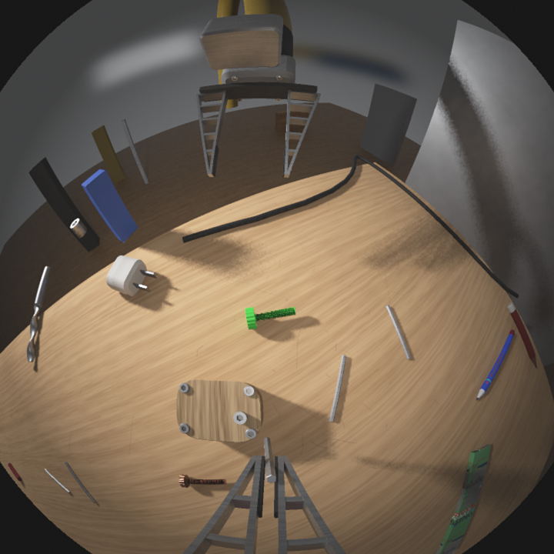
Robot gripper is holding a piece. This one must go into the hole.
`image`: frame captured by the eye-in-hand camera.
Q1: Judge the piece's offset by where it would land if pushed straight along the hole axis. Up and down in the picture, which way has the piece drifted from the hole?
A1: Down
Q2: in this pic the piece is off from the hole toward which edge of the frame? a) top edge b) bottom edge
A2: b
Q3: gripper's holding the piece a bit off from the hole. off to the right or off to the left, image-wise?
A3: to the right
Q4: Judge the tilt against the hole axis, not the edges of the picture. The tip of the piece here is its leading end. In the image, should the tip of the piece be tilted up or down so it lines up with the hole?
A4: down
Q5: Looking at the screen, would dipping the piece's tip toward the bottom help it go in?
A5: Yes
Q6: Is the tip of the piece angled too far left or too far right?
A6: Too far left
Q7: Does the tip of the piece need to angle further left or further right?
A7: Further right
